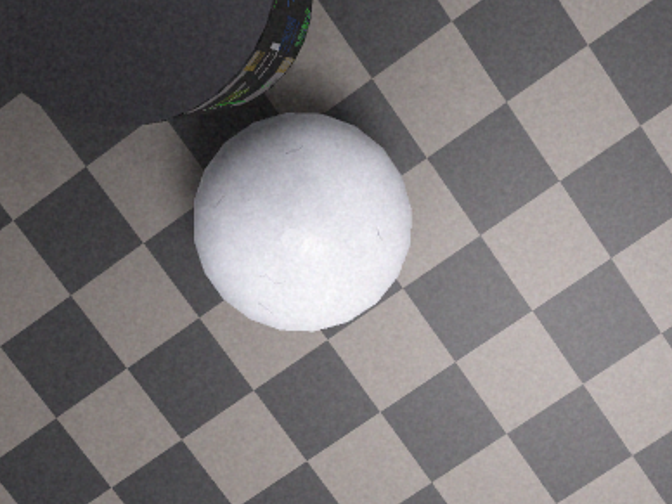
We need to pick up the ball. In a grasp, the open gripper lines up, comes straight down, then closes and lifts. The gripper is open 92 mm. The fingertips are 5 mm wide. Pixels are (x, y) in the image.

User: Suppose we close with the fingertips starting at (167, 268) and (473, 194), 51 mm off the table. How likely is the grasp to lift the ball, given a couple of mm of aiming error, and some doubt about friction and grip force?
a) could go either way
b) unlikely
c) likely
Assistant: a
